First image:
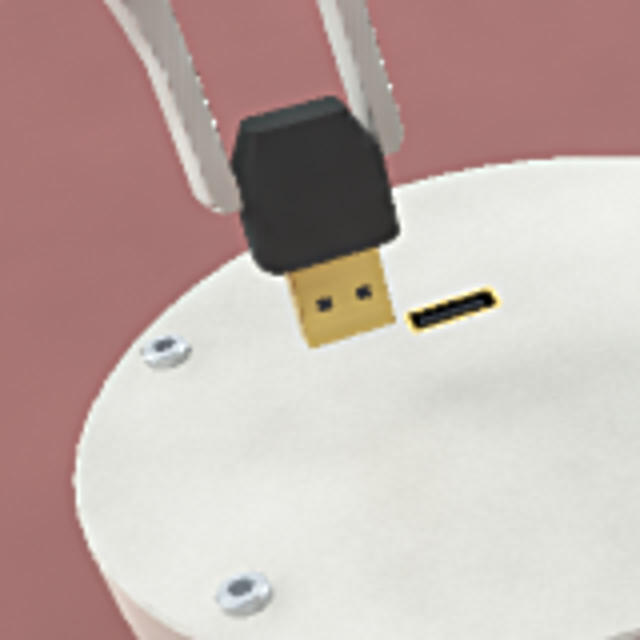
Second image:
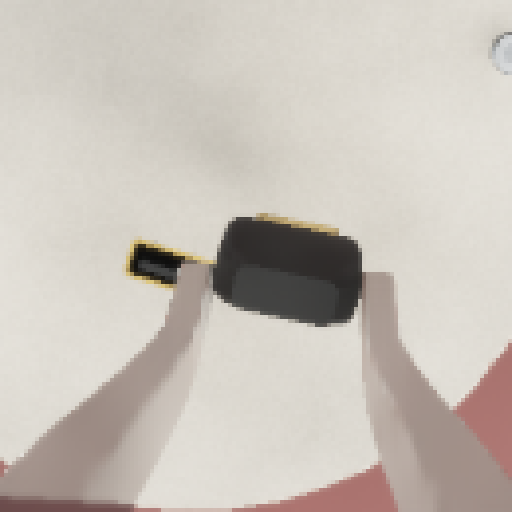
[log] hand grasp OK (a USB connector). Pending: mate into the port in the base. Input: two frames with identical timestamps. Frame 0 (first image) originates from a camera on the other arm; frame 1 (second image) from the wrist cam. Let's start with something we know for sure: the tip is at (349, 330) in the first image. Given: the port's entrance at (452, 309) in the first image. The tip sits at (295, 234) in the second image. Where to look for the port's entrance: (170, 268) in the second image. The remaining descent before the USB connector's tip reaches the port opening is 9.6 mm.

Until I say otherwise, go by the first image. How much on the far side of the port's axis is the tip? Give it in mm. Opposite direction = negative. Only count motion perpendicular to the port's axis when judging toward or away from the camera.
-14.2
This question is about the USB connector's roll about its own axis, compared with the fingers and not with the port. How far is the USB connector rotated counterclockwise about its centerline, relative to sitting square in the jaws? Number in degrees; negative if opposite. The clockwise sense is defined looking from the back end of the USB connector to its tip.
-9
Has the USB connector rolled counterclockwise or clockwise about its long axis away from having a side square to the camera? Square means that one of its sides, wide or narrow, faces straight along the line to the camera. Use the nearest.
counterclockwise
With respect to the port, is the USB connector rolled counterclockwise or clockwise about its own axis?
counterclockwise
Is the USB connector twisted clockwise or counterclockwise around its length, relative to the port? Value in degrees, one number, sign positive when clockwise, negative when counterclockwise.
-6
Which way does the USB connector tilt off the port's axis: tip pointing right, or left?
left
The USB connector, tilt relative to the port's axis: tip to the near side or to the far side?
near side
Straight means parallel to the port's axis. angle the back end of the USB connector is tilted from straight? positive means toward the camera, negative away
-5°
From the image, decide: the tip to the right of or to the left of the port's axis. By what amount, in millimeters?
left, 14.4 mm
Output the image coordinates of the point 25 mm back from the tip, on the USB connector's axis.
(302, 151)
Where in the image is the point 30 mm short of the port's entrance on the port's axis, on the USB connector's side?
(401, 118)
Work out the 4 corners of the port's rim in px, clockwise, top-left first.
(406, 314), (488, 288), (498, 305), (415, 331)
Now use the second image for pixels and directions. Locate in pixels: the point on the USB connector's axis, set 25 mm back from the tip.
(286, 284)
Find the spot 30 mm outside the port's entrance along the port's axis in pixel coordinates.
(153, 320)
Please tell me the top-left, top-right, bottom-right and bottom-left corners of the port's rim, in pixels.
(135, 241), (214, 265), (204, 295), (126, 272)
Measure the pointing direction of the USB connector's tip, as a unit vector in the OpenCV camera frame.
[0.03, -0.25, 0.97]
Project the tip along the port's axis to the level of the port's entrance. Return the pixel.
(292, 222)
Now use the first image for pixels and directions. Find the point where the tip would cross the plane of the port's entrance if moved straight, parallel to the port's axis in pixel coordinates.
(367, 389)
